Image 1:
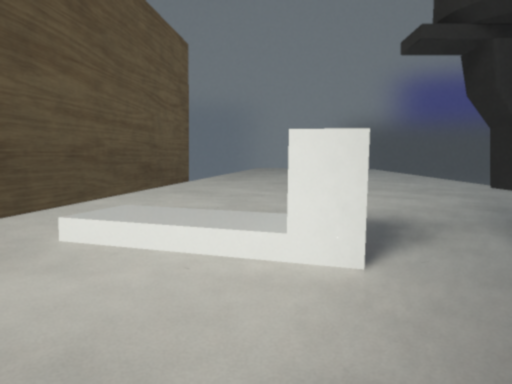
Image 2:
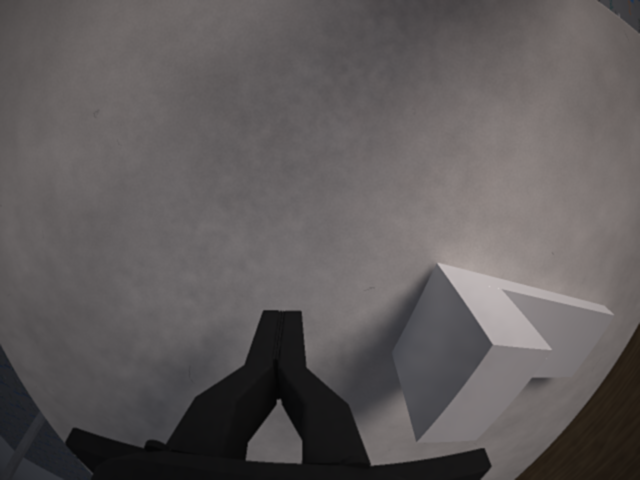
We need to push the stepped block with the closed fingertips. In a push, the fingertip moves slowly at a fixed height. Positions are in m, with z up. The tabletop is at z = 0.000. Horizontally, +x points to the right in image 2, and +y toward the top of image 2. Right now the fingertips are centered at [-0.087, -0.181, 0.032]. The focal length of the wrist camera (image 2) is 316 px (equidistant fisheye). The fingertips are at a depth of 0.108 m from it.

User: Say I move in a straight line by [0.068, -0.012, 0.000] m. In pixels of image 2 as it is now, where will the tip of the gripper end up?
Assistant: [457, 347]

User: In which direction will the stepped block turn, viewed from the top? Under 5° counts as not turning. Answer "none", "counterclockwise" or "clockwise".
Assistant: none

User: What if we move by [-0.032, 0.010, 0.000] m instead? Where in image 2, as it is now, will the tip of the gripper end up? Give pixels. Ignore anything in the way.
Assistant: [192, 307]
